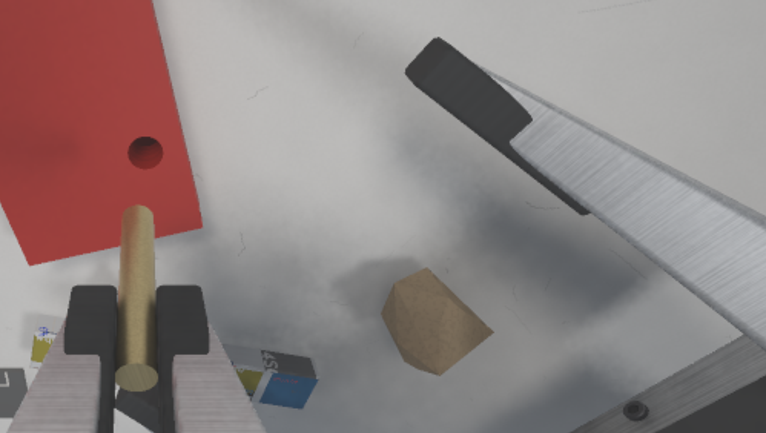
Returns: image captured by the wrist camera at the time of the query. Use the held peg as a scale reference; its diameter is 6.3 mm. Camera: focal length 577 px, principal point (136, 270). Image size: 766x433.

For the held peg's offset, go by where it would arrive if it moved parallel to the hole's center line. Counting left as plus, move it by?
-2 mm
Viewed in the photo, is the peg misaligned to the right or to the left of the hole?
Left
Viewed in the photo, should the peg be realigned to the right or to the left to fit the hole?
Right
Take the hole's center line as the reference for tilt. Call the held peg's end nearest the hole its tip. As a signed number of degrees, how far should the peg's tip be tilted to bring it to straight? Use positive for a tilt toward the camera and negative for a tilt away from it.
-4.7°
